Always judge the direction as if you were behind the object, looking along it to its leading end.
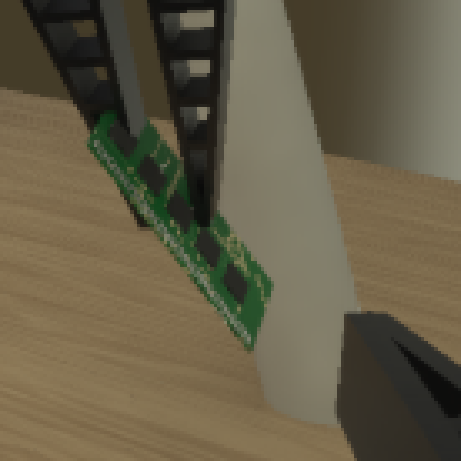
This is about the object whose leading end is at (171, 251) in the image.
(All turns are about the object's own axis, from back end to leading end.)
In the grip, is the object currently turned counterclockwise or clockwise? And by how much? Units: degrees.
Clockwise, 26 degrees
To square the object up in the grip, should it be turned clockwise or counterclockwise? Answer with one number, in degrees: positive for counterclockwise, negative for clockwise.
26
